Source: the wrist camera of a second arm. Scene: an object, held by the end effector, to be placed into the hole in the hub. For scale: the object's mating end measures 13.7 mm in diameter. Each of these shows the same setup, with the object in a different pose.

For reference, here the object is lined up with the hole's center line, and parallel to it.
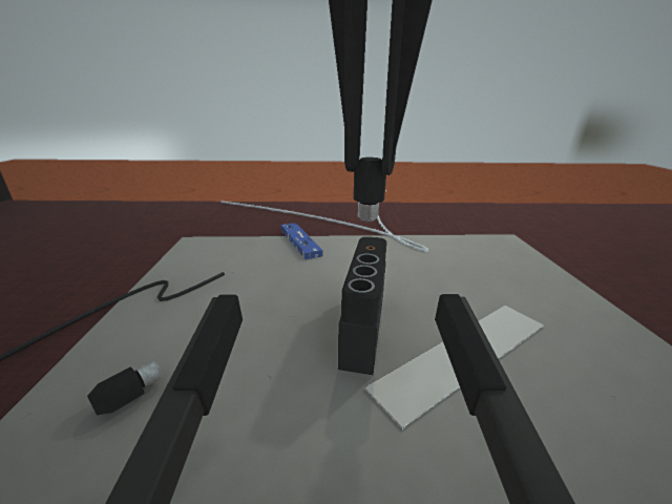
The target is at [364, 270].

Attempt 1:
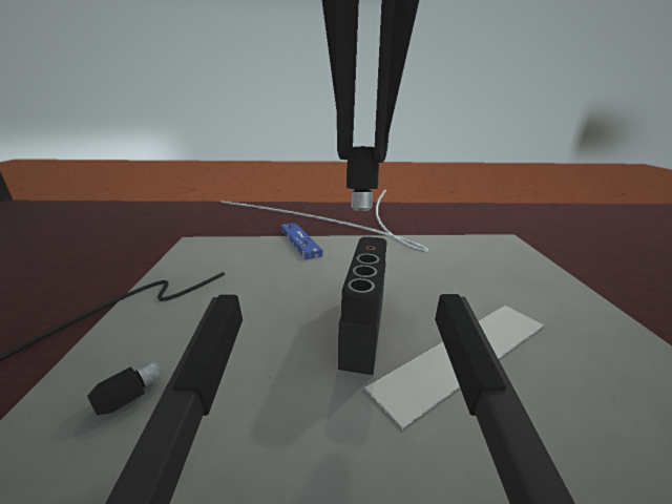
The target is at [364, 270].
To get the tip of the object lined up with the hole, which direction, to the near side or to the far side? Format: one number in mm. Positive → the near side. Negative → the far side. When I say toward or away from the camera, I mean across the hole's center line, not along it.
-3.2
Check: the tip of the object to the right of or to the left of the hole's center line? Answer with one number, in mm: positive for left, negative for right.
4.4
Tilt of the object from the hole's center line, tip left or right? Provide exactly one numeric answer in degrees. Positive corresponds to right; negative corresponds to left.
1

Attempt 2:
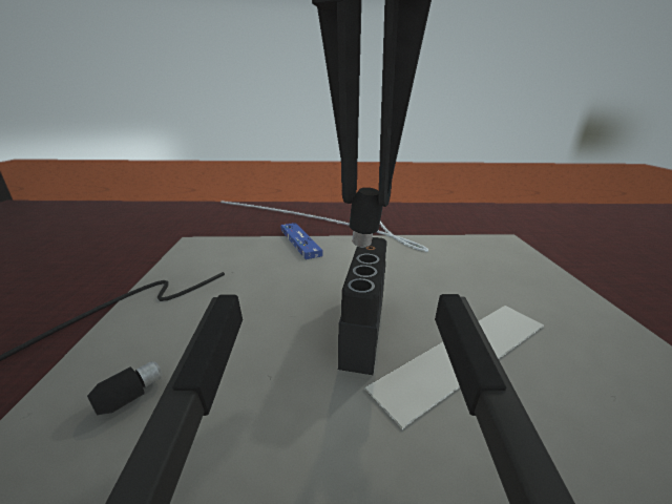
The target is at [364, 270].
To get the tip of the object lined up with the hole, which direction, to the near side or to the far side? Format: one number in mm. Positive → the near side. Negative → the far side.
0.8
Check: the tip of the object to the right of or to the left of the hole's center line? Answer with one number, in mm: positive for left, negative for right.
3.6
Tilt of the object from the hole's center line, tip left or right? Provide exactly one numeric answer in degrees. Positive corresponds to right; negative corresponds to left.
-5

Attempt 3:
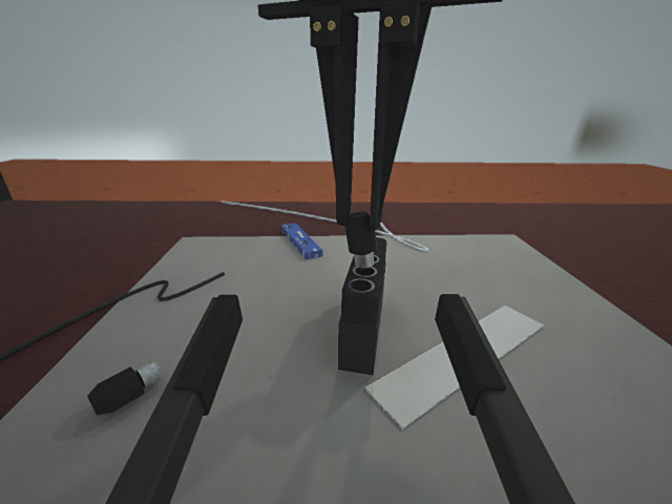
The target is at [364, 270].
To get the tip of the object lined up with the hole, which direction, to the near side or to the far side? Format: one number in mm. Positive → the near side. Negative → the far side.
1.8
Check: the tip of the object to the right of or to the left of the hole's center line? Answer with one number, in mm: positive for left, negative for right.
-0.1
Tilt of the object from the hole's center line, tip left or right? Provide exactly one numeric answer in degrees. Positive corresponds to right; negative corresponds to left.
10

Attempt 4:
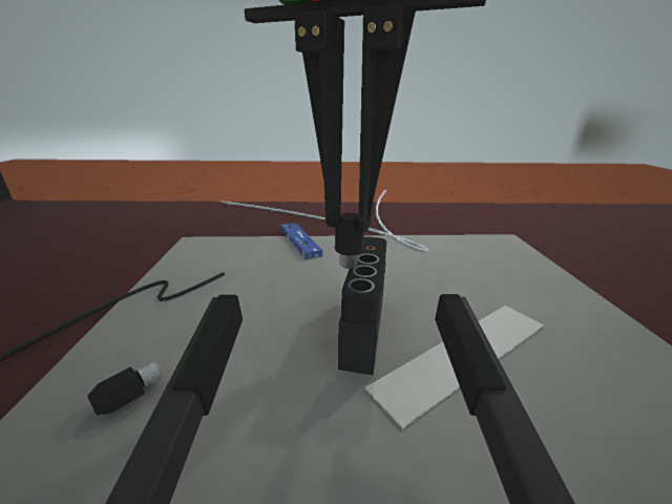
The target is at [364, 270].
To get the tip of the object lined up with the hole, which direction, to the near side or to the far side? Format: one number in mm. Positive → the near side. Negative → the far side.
6.7
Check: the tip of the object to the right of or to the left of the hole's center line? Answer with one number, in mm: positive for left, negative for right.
12.7
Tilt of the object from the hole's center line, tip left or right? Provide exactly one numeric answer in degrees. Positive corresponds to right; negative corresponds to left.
-1
